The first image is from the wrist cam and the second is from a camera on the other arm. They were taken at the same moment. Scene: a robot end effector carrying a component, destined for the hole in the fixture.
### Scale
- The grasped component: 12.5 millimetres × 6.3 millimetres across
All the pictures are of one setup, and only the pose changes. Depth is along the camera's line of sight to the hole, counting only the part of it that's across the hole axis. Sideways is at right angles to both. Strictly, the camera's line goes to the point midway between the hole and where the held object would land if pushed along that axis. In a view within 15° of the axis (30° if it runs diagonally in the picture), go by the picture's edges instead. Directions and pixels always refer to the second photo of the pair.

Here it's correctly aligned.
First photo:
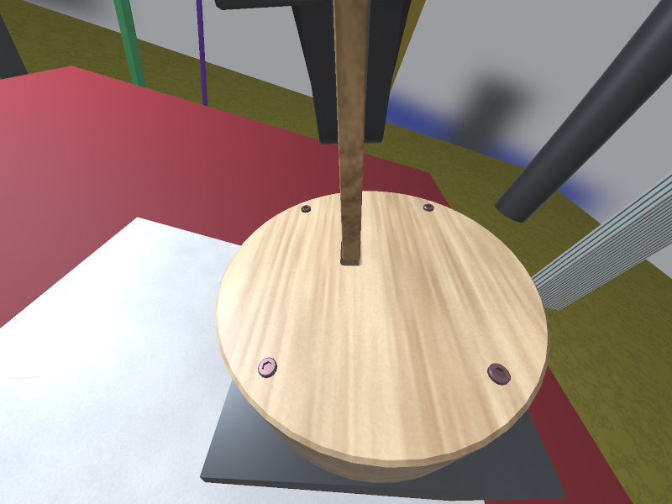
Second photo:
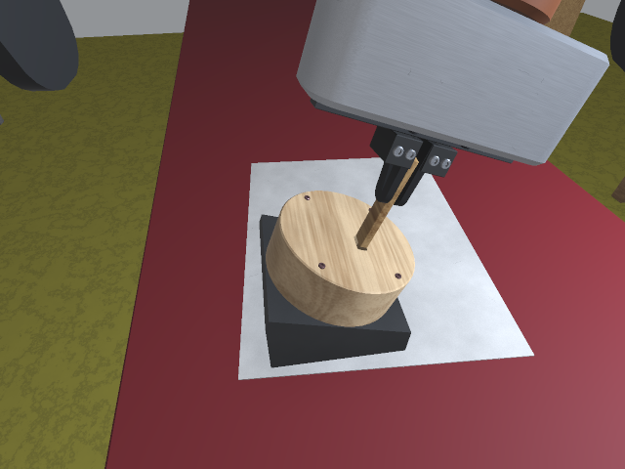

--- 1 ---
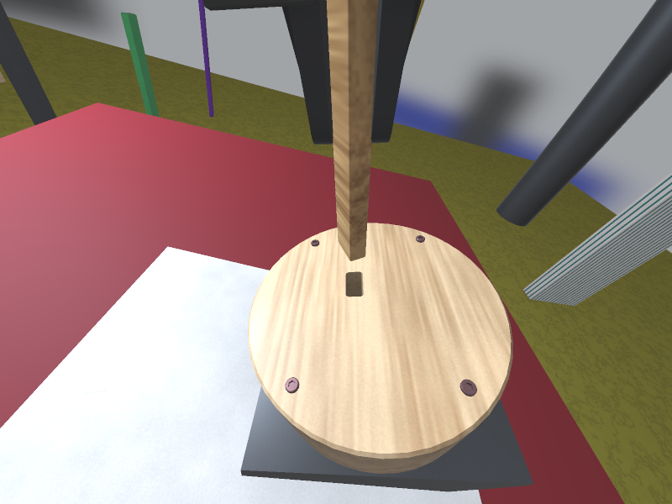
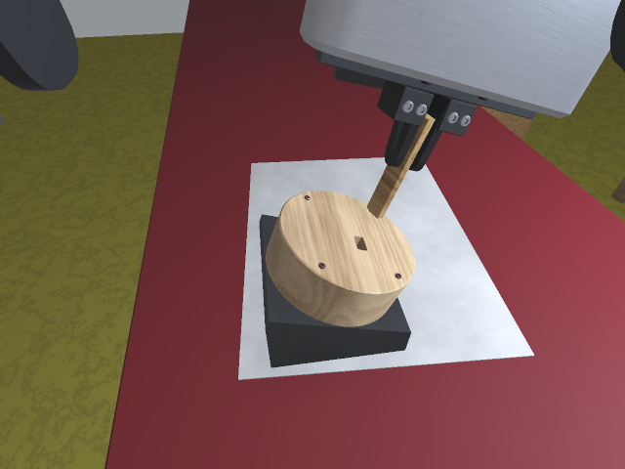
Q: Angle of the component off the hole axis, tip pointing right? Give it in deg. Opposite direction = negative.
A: 2

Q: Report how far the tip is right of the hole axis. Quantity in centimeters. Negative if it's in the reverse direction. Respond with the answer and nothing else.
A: -0.2

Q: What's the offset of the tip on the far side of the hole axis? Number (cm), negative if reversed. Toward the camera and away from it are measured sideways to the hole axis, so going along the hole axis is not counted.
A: 0.3

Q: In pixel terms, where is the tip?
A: (374, 212)

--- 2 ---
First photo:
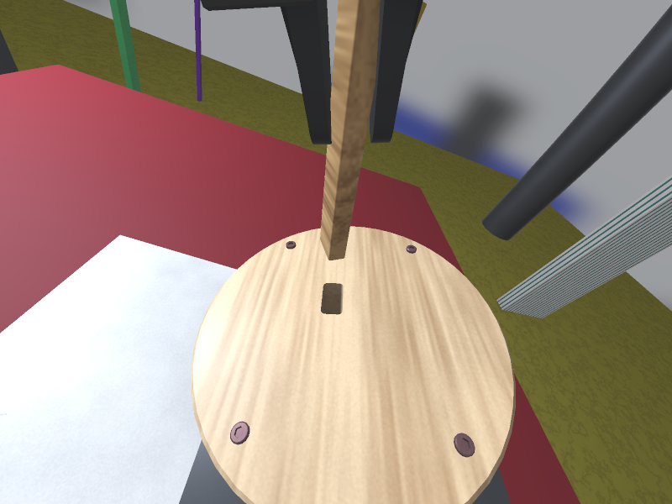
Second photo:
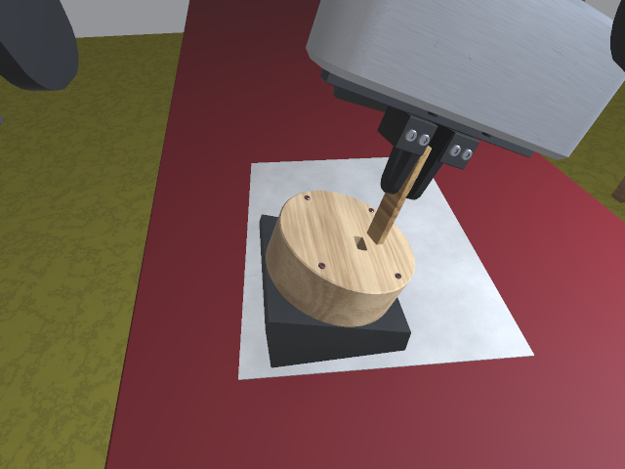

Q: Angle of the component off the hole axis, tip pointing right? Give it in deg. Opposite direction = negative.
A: 4

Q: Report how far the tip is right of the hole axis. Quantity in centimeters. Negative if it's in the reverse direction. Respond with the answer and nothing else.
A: 0.7

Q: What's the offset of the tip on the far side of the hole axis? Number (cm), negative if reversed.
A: -0.9

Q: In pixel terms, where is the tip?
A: (374, 238)

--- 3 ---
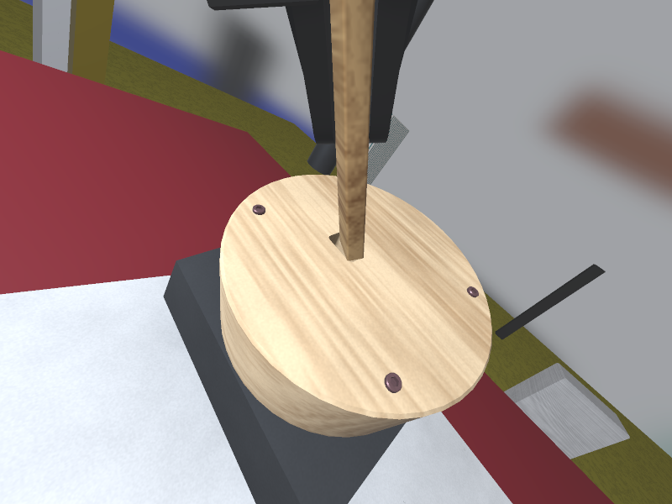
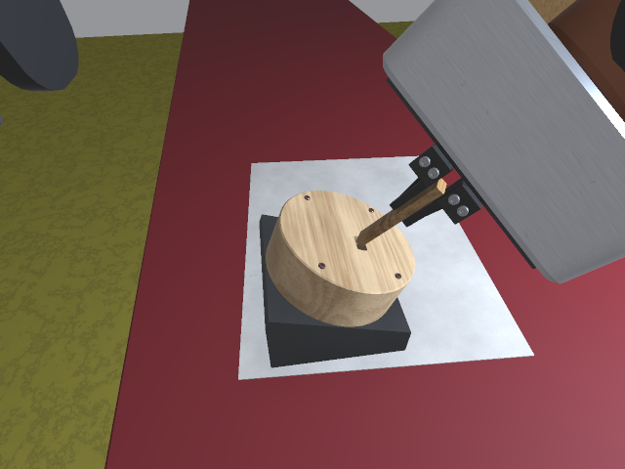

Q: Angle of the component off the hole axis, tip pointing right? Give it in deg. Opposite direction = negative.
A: -20

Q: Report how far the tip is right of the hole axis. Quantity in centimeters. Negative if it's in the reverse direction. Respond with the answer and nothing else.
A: -0.1

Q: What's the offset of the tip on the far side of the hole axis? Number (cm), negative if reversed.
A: 0.2

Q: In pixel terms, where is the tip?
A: (361, 238)

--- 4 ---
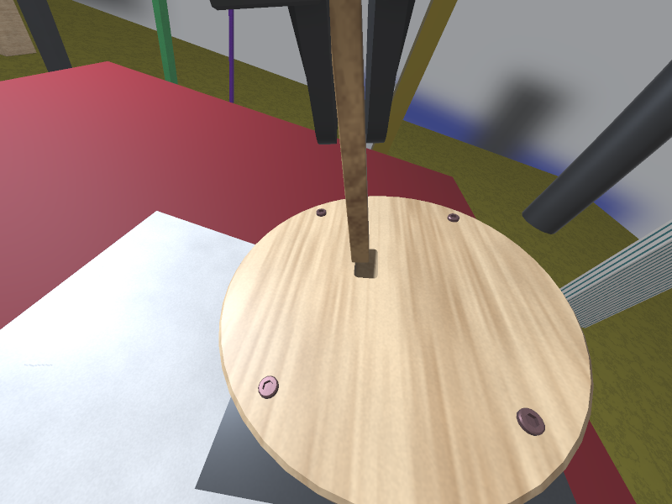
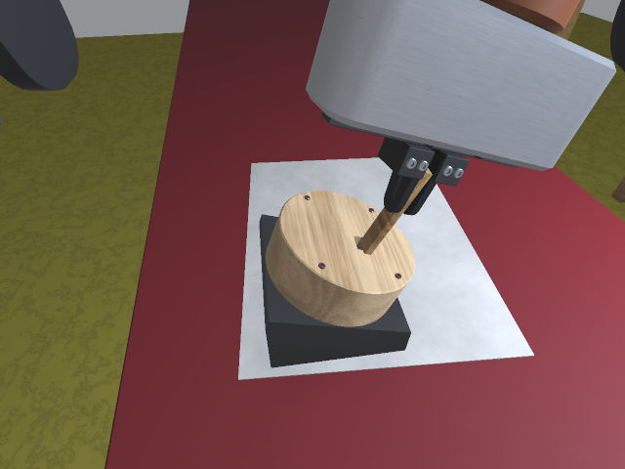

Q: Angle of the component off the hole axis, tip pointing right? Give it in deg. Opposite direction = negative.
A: -5

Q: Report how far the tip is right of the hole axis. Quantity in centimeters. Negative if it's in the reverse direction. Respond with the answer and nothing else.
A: 0.5

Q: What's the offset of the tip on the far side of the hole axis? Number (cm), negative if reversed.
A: -0.3

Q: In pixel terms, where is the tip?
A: (365, 247)

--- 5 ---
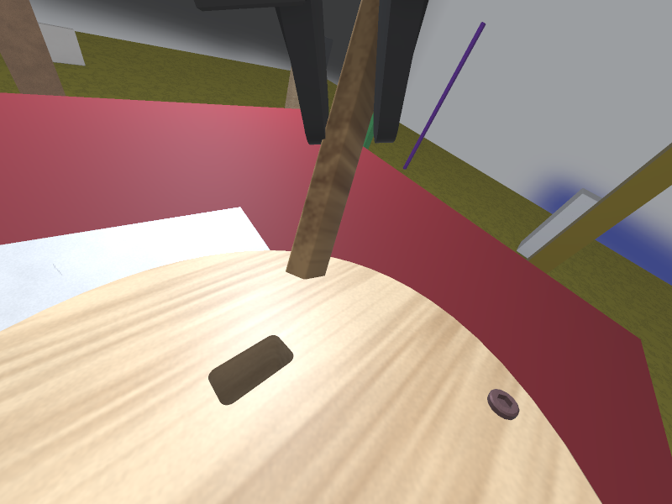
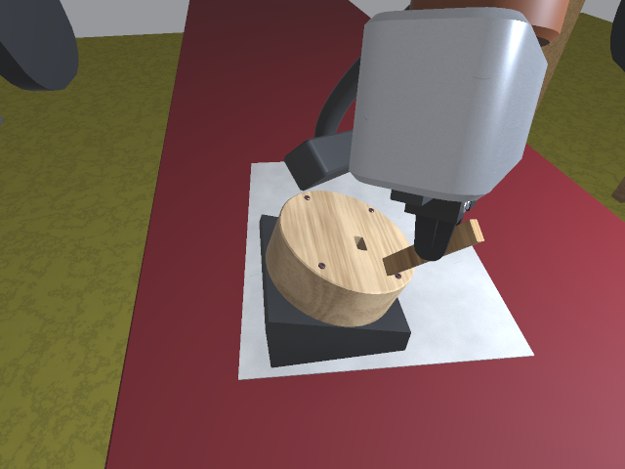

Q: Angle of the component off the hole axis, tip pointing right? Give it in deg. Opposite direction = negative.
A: -21

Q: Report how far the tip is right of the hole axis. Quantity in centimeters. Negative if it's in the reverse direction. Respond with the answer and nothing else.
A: 2.5

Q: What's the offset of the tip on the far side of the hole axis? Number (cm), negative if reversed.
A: -1.1

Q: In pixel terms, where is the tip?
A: (387, 266)
